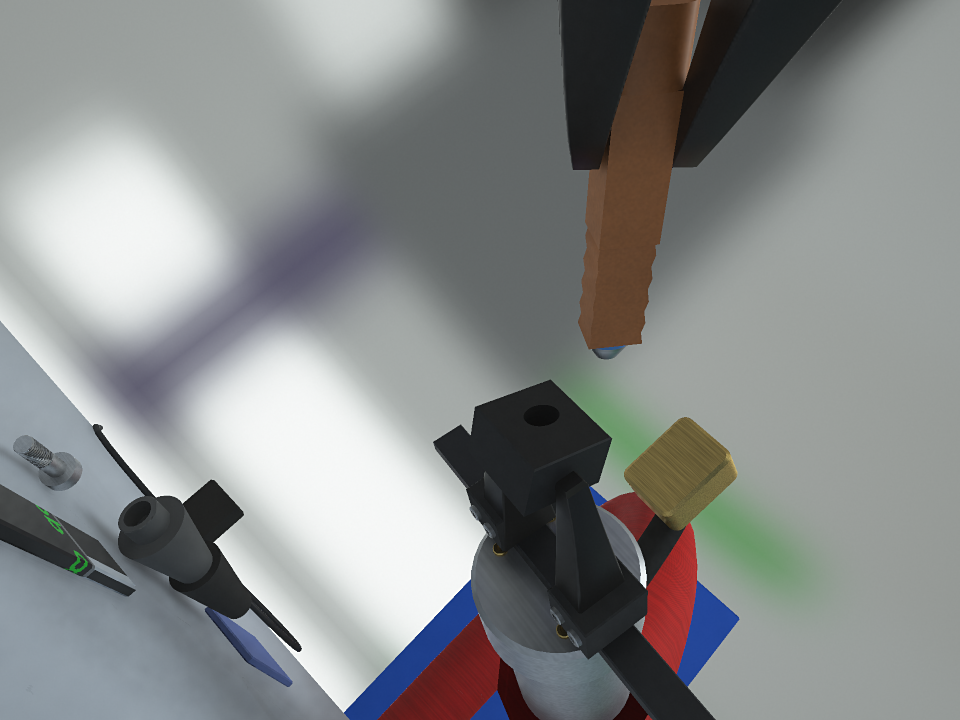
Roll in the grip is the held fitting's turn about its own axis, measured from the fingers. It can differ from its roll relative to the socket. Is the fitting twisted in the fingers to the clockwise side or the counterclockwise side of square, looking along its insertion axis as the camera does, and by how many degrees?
the counterclockwise side, 7 degrees
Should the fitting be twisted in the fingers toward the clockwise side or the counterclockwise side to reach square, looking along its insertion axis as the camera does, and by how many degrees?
the clockwise side, 7 degrees
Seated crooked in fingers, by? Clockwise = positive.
-7°
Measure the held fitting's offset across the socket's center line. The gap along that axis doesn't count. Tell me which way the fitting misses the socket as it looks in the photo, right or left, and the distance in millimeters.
Right, 11 millimeters
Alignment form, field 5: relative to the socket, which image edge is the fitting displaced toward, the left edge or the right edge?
Right edge
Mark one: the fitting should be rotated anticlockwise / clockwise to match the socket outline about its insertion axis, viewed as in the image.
anticlockwise
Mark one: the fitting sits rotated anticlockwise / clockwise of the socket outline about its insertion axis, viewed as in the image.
clockwise
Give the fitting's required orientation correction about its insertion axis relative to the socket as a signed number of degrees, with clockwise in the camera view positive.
-25°
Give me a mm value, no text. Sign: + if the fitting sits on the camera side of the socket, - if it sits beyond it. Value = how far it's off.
5
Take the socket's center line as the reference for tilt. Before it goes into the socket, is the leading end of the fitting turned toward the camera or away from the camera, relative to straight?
away
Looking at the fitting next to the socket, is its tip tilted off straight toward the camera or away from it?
Its tip is tilted off away from the camera.
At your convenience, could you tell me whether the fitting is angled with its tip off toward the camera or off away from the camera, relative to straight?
Away
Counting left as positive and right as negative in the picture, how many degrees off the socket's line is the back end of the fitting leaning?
7°
